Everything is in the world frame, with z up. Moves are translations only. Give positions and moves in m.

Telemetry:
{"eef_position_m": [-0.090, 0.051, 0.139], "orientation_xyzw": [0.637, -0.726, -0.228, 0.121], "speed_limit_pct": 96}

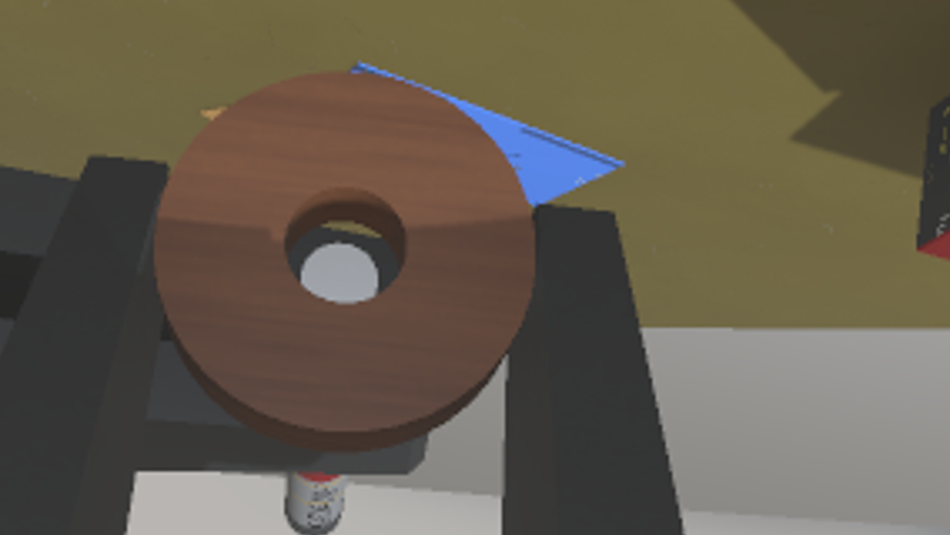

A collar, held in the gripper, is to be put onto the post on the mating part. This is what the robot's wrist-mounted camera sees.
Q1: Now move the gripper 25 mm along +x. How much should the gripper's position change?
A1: [0.025, 0.000, 0.000]
